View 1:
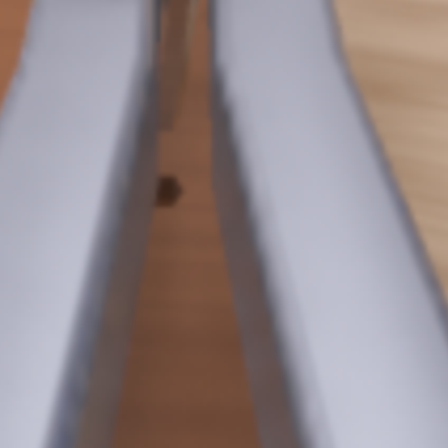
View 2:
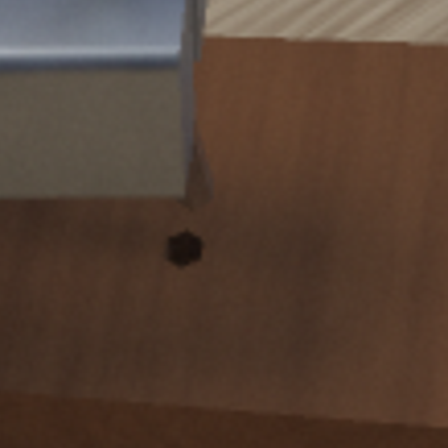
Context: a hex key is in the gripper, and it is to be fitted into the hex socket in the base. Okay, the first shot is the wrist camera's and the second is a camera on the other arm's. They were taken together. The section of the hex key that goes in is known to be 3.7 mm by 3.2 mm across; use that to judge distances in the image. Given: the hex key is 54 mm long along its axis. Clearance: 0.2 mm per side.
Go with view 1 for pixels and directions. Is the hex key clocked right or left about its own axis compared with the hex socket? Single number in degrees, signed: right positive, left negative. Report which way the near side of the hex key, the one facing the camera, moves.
3.8
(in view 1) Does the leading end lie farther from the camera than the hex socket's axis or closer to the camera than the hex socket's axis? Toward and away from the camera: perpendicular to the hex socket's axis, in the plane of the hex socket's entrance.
Farther
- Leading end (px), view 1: [162, 117]
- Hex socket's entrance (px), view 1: [163, 190]
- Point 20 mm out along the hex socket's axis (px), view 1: [159, 69]
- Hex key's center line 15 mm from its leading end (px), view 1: [174, 23]
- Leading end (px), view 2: [195, 193]
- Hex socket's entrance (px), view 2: [183, 249]
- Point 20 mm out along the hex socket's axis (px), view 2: [149, 116]
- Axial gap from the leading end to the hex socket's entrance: 9.0 mm
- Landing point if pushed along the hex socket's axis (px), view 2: [208, 249]
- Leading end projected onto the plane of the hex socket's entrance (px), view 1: [164, 170]
